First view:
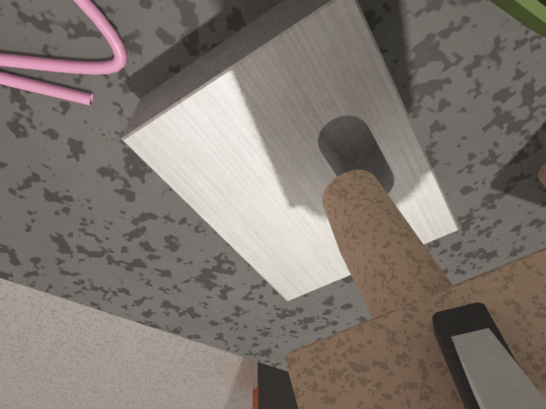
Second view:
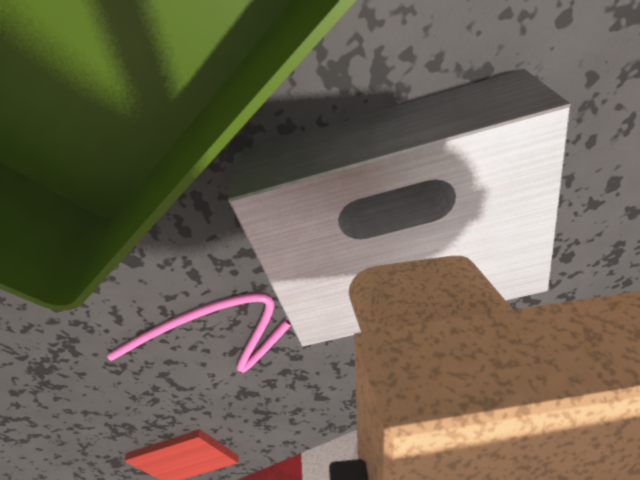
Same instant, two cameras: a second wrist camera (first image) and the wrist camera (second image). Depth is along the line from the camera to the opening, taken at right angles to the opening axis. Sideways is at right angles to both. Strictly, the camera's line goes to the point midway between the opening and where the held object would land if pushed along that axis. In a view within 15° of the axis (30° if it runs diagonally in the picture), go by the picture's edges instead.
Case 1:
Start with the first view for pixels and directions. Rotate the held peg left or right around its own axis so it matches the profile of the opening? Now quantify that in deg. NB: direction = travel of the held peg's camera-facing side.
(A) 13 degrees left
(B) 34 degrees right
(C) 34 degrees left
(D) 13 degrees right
A
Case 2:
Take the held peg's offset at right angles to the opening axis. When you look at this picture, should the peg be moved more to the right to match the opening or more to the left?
right
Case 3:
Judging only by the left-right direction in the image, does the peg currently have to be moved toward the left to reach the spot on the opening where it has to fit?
No
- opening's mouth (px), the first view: (357, 162)
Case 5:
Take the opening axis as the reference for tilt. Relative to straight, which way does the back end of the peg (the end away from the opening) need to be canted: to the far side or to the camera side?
Camera side
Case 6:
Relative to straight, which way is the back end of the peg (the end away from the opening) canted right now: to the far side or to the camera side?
Far side
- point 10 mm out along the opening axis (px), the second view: (402, 228)
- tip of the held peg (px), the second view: (413, 283)
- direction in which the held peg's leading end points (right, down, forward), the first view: [-0.24, -0.63, 0.74]
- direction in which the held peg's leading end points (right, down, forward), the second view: [-0.13, -0.49, 0.86]
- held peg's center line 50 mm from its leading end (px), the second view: (494, 424)
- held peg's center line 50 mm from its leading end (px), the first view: (445, 371)
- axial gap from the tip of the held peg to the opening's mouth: 29 mm
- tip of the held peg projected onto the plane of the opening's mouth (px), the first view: (340, 166)
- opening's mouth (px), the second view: (396, 210)
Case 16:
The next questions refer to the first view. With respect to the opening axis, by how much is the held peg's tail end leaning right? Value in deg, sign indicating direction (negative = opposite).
10
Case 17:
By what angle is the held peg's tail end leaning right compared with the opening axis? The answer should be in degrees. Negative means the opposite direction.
10
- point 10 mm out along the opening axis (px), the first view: (363, 178)
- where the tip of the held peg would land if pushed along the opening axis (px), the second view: (392, 224)
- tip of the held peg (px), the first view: (357, 219)
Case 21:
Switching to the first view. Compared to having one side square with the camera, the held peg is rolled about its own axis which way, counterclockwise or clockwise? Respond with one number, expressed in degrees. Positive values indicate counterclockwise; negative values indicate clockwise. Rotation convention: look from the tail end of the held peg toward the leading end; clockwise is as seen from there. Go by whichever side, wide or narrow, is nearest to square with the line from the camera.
-9
